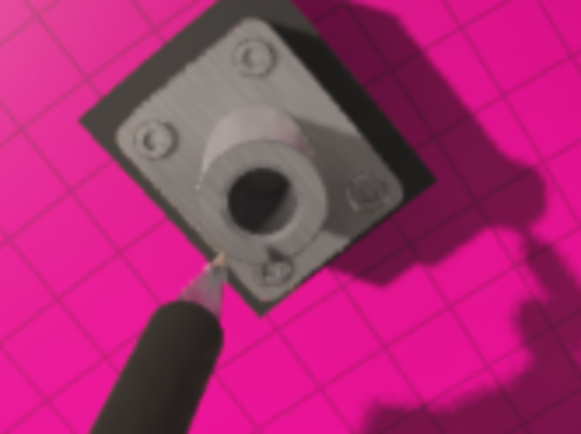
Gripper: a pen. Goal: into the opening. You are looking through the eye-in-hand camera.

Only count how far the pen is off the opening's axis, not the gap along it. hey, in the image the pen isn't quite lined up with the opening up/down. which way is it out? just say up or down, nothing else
down

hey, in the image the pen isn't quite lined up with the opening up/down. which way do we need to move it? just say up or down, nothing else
up

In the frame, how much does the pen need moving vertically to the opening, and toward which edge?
4 mm, toward the top edge

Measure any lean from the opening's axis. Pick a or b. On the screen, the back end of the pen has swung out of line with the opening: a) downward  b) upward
a

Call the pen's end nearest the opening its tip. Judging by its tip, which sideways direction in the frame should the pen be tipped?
Left

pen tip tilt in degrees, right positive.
12

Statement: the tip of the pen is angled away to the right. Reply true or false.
true

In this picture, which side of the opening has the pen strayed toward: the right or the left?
It has strayed toward the left.
